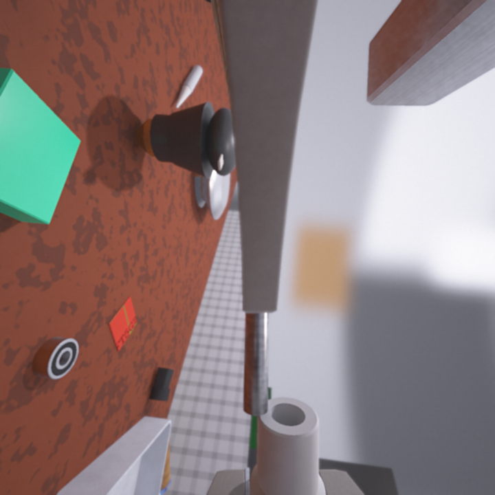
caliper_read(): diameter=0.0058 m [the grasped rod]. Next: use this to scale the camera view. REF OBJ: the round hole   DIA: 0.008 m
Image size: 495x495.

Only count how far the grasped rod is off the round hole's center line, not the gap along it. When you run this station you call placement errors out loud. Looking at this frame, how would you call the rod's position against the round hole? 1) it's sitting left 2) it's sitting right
1

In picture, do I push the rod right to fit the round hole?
Yes

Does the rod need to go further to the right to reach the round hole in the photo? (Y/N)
Y

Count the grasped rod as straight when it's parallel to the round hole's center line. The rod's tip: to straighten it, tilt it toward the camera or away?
Away, by 7°.
